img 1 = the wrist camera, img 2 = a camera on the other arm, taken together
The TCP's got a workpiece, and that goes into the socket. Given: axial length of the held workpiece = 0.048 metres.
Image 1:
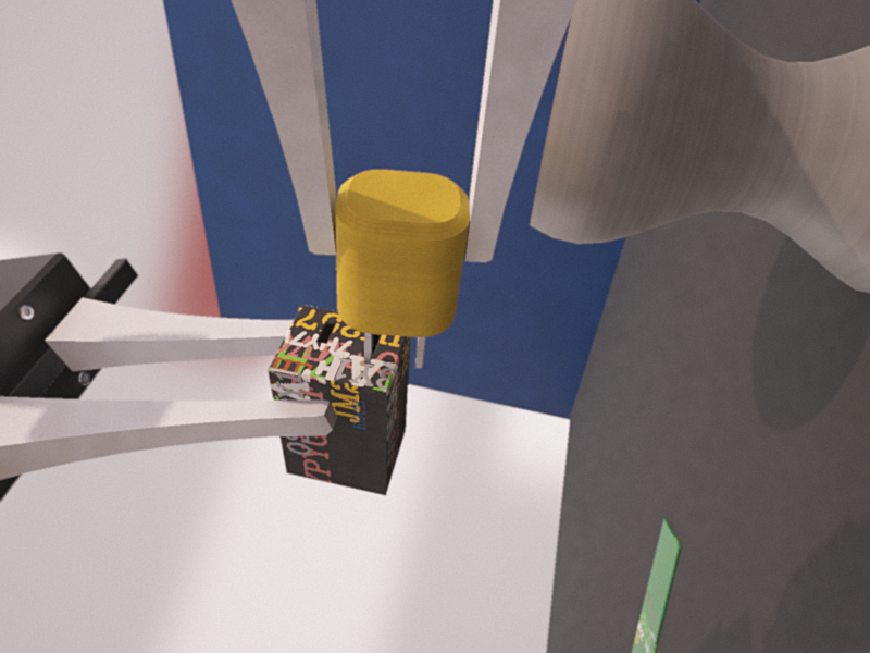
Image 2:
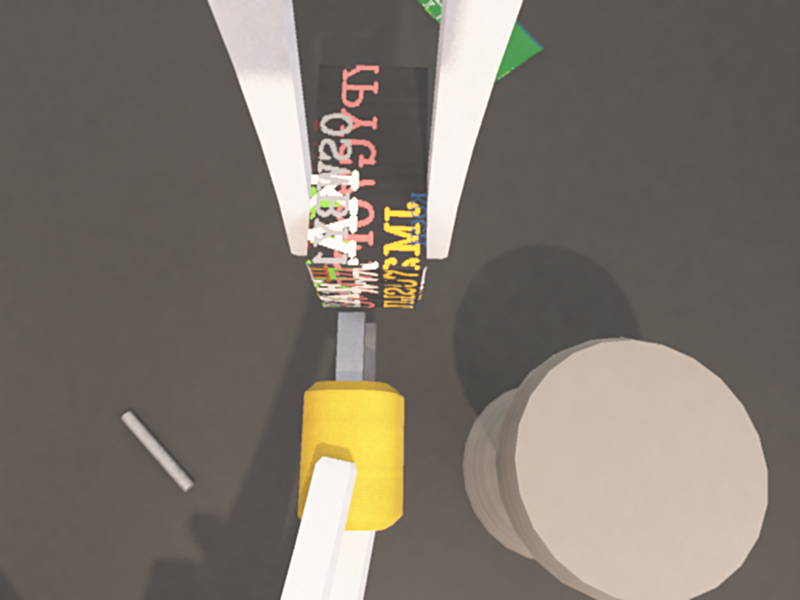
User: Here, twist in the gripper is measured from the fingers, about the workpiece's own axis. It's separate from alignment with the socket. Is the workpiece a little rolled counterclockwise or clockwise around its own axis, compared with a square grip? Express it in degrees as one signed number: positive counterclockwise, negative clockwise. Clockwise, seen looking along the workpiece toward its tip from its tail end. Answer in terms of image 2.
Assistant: 0
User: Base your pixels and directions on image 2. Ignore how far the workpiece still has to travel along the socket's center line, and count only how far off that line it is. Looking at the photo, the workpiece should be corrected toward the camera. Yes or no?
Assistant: Yes
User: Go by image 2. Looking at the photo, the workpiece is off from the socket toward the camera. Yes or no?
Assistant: No
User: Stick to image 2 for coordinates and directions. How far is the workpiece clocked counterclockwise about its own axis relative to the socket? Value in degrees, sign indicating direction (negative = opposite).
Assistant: 11
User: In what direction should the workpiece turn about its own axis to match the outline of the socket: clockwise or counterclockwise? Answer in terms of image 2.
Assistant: clockwise
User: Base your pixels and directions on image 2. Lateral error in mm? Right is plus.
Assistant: -5.9 mm
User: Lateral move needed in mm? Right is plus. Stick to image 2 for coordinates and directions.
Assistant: 5.9 mm
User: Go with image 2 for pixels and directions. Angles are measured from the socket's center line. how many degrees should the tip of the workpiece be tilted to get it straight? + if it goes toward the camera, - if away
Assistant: -2°
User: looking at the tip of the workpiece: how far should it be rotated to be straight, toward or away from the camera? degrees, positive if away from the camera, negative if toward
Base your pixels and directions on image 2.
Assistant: +2°
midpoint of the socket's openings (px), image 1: (349,337)
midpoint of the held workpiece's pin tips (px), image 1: (393,357)
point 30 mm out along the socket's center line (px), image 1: (345,247)
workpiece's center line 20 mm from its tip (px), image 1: (397,299)
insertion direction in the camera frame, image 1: [-0.05, 0.70, 0.71]
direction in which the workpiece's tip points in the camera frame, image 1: [-0.08, 0.70, 0.71]
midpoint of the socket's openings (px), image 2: (384,291)
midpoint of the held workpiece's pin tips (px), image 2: (358,317)
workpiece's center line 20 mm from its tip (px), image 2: (355,399)
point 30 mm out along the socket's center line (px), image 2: (380,425)
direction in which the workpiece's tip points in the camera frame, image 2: [0.02, -0.97, 0.26]
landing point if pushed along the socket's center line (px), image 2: (358,306)
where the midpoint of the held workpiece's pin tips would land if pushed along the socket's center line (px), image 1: (393,364)
